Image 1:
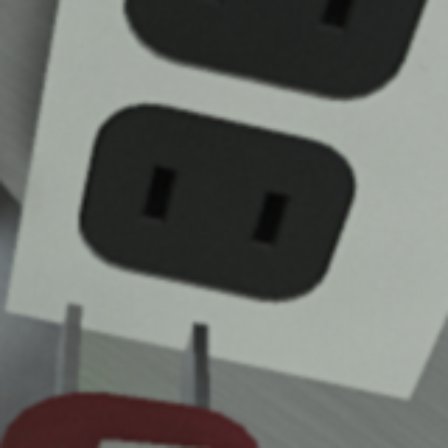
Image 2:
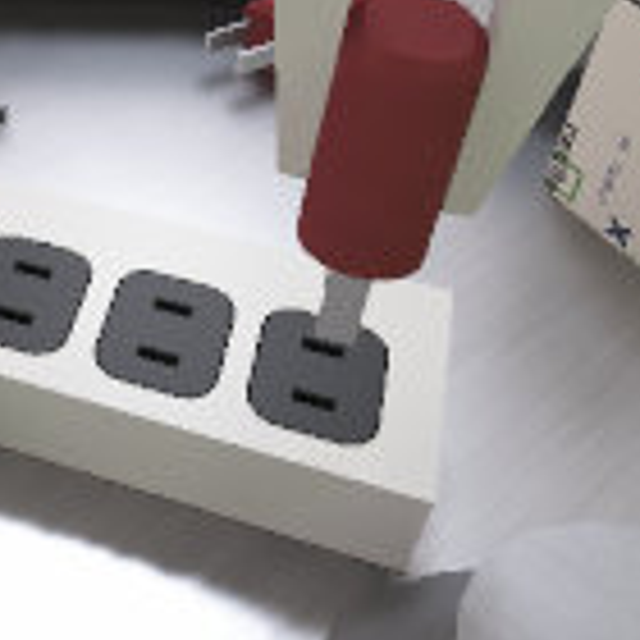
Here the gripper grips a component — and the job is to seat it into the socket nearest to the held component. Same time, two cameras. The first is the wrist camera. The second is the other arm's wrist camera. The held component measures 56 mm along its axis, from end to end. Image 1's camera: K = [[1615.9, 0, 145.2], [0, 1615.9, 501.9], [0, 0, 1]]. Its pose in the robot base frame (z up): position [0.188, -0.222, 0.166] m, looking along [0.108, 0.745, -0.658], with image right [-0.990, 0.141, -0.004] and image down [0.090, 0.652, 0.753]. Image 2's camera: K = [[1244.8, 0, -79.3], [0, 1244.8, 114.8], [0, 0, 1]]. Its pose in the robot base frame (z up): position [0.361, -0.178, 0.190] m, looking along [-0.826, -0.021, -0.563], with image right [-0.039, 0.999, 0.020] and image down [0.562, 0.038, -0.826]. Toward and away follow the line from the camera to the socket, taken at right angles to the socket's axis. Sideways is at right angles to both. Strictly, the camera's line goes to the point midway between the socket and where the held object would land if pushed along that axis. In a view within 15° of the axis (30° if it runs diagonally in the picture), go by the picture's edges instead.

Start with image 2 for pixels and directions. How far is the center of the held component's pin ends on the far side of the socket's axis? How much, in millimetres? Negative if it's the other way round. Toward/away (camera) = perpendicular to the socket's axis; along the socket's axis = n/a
-6.7

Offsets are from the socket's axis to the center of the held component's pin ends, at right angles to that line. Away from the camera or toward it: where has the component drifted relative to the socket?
Toward it

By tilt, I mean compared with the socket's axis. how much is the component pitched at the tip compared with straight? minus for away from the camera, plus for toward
+6°
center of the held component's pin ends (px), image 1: (132, 334)
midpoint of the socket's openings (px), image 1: (214, 208)
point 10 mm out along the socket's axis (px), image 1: (206, 265)
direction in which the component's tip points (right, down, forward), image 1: [0.01, -0.75, 0.66]
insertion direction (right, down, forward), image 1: [0.11, -0.74, 0.67]
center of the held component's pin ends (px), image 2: (337, 314)
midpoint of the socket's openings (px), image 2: (318, 373)
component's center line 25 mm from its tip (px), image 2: (370, 196)
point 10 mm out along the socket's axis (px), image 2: (329, 337)
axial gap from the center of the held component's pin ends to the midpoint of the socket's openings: 23.4 mm
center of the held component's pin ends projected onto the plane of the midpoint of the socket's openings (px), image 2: (312, 400)
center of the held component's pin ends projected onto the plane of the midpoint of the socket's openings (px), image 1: (155, 193)

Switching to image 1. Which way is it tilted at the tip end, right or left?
left

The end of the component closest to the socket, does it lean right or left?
It leans left.
